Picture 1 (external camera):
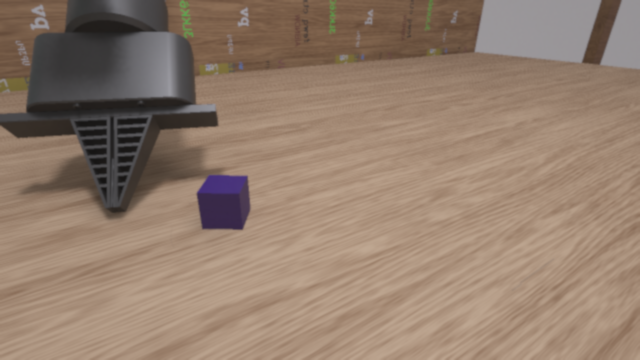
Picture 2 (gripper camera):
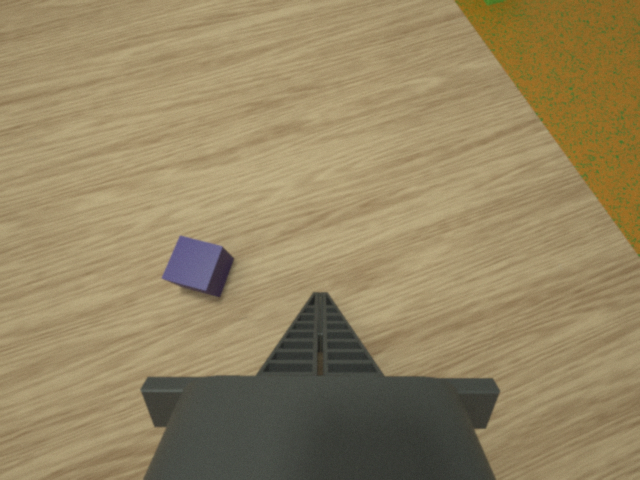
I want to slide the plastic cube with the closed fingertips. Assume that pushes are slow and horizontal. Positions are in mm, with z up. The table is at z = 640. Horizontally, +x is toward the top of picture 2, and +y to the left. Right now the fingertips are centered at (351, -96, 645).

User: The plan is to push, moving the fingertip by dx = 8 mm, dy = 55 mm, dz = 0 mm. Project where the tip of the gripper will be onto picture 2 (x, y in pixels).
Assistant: (215, 285)

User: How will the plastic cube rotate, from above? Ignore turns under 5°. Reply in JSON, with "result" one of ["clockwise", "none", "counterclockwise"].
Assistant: {"result": "clockwise"}
